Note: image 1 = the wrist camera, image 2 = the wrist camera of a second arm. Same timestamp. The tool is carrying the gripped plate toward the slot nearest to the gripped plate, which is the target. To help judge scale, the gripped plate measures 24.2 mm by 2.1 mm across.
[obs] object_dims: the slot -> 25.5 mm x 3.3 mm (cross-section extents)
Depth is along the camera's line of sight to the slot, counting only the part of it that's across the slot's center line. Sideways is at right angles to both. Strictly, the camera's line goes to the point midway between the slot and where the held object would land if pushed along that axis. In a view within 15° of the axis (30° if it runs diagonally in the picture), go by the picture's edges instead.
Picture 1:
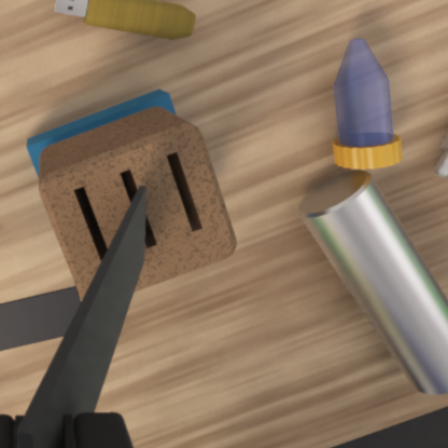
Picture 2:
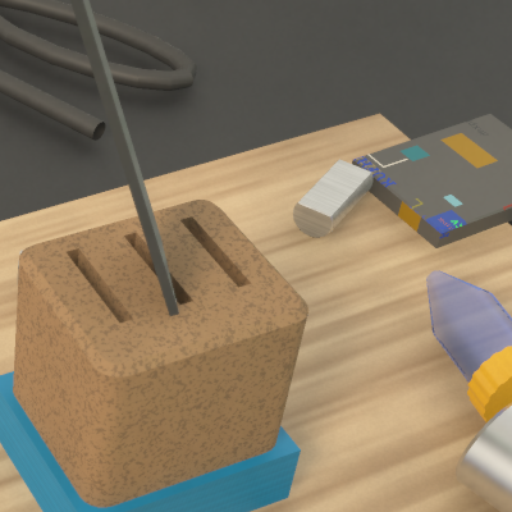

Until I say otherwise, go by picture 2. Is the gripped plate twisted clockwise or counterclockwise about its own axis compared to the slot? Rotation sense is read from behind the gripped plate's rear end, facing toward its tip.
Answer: Clockwise
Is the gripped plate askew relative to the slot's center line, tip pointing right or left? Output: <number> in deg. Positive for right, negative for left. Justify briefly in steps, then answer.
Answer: Tip at (165, 276)
50 mm back along its center line: (111, 100)
If it were straight, that would be at (194, 79)
The difference has a component of 79.1 px left
At about 5.22 px/mm, that's 79.1 / 5.22 = 15.2 mm
Its rear end leans asin(15.2 / 50) = 18° that way, so its tip points right
So: 18
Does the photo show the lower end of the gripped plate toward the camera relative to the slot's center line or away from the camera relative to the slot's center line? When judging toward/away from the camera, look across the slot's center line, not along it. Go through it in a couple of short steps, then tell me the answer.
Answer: Picture 2: tip at (165, 276), slot at (157, 267)
Picture 1: tip at (142, 223), slot at (138, 209)
Let g be the gap along the axis, d the offset away from picture 2's camera, and s the offset to the right in picture 2
s ≈ 2.0 mm
In picture 2 it looks -1.8 mm out along the axis: 0.77 g + 0.64 d = -1.8
In picture 1 it looks 4.2 mm out along the axis: 0.36 g - 0.67 d + 0.66 s = 4.2
Solving: g = 0.9 mm, d = -3.8 mm
So: Toward
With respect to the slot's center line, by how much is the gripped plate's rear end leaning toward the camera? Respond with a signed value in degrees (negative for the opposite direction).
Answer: 8
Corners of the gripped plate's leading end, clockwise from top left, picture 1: (139, 185), (146, 185), (144, 261), (137, 260)
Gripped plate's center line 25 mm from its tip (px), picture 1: (127, 259)
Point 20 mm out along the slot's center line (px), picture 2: (167, 194)
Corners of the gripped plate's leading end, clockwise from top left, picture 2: (152, 240), (161, 238), (179, 314), (170, 317)
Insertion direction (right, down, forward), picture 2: [-0.02, 0.71, 0.70]
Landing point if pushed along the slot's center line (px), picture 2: (165, 280)
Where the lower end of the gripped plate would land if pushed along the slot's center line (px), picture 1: (141, 222)
